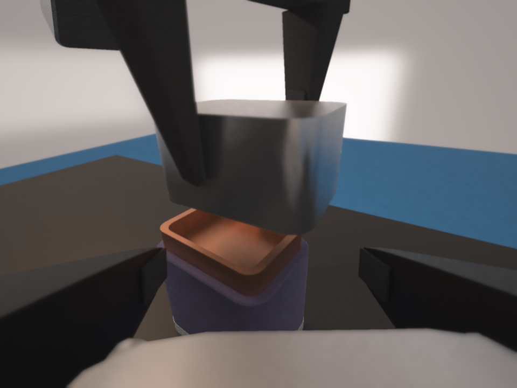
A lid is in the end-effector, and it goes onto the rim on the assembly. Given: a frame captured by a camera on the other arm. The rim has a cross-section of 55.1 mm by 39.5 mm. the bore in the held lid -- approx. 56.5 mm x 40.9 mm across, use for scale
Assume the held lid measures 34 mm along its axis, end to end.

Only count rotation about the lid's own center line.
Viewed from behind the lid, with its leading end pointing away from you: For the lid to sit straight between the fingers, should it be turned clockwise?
yes

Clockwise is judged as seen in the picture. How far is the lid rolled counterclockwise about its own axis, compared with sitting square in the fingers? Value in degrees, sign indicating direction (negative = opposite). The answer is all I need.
16.8

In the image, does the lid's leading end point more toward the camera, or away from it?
away
